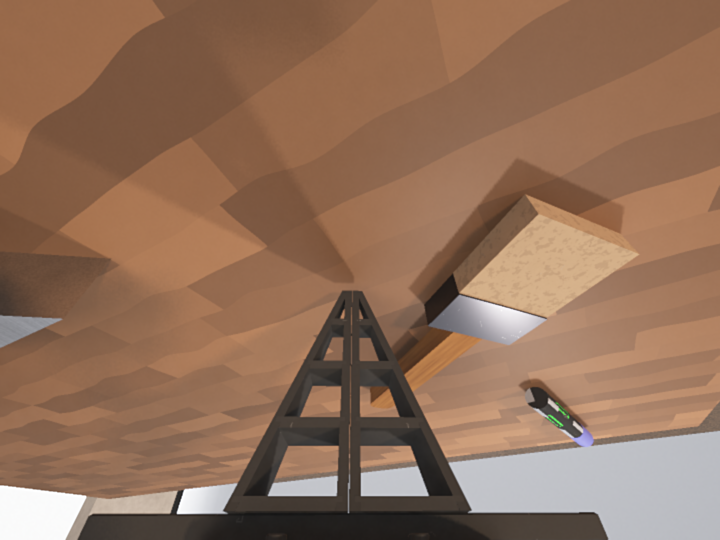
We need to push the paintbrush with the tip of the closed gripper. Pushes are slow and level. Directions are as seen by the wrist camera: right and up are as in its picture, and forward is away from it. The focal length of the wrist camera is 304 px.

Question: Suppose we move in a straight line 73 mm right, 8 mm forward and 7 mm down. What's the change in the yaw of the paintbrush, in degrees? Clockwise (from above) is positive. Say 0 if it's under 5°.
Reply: 20

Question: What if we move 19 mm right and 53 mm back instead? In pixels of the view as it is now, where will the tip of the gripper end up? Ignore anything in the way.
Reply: (411, 308)

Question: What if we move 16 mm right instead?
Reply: (386, 294)

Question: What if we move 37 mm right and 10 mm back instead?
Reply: (435, 295)
